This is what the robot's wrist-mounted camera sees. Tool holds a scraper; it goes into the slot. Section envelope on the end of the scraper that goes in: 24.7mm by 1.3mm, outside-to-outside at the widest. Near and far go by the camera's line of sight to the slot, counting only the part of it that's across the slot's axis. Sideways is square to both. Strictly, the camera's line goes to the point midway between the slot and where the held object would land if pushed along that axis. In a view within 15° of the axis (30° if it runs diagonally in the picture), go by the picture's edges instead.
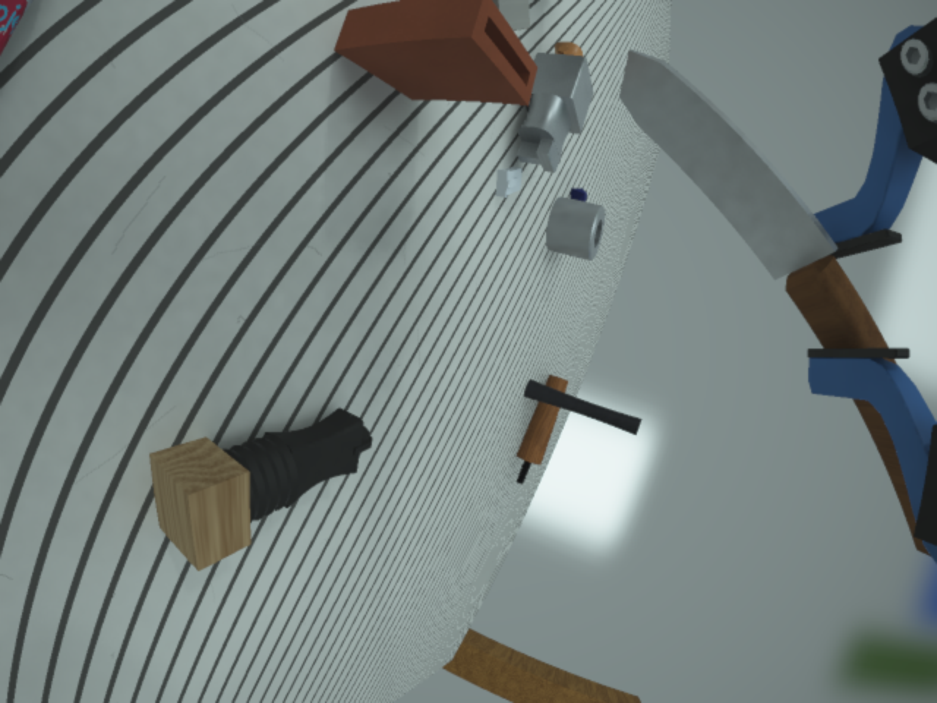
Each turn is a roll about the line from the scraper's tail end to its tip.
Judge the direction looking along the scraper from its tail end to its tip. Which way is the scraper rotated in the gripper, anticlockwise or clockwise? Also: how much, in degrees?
6° clockwise
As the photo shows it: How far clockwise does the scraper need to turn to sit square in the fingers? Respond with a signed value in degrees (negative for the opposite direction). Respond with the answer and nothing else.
-6
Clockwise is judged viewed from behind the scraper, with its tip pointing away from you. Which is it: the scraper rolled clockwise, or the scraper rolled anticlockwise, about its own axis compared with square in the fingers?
Clockwise
